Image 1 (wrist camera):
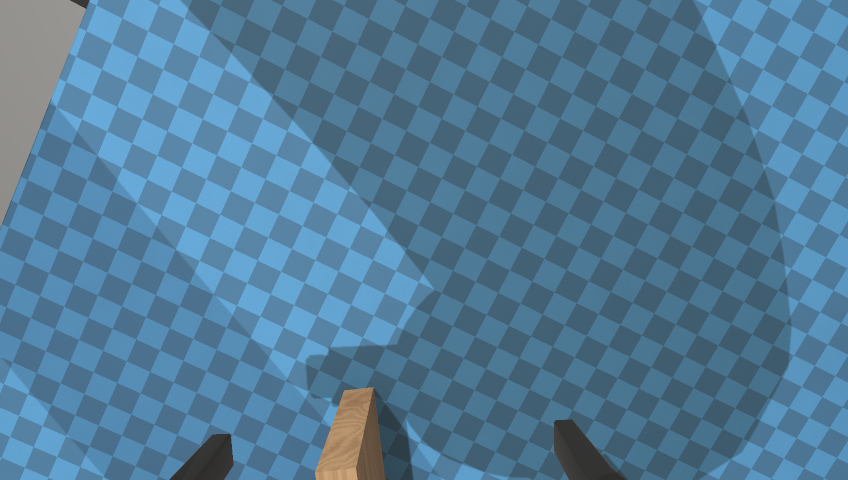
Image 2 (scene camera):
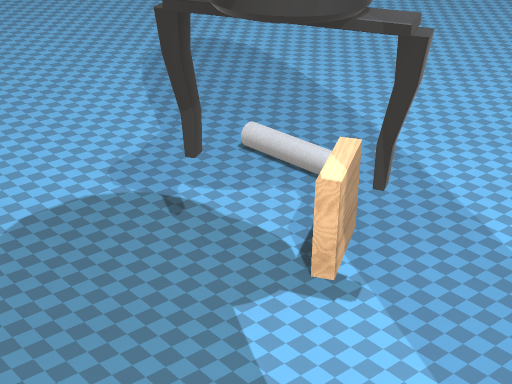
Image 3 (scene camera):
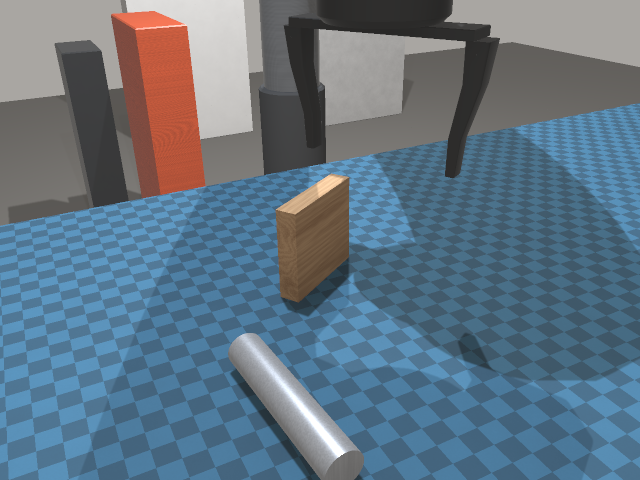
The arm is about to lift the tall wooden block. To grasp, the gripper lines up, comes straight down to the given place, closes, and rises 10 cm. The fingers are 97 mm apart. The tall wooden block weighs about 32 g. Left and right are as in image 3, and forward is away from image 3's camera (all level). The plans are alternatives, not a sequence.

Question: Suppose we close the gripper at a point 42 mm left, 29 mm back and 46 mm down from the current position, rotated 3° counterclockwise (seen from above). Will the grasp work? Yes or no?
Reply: Yes

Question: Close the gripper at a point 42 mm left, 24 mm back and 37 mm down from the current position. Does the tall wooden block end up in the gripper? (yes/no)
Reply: yes

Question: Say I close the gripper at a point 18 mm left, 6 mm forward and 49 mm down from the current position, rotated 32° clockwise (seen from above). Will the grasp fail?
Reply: Yes.

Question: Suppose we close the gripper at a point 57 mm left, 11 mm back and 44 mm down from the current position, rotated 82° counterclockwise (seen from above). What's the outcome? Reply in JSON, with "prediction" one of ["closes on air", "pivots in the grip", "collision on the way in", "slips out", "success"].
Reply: {"prediction": "closes on air"}

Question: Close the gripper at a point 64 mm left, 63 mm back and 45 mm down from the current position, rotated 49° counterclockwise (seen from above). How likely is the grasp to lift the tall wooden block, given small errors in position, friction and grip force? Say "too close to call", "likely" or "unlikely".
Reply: unlikely

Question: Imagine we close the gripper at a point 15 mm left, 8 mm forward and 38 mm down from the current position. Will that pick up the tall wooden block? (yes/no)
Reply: no

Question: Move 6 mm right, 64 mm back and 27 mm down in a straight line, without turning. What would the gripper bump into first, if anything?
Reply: The tall wooden block

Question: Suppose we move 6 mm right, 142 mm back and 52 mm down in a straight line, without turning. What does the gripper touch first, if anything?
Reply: The tall wooden block

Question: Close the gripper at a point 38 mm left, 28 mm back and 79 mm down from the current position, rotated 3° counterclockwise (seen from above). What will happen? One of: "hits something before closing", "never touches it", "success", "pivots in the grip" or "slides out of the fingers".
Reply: hits something before closing
